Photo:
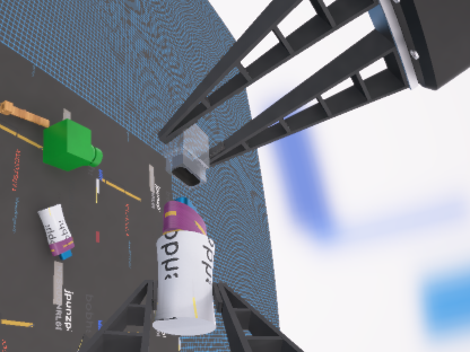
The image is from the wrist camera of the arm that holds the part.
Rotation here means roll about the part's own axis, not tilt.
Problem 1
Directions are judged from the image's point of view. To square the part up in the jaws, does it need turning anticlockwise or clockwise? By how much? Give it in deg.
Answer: clockwise, 28°

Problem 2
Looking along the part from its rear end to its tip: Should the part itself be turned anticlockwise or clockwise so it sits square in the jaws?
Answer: clockwise
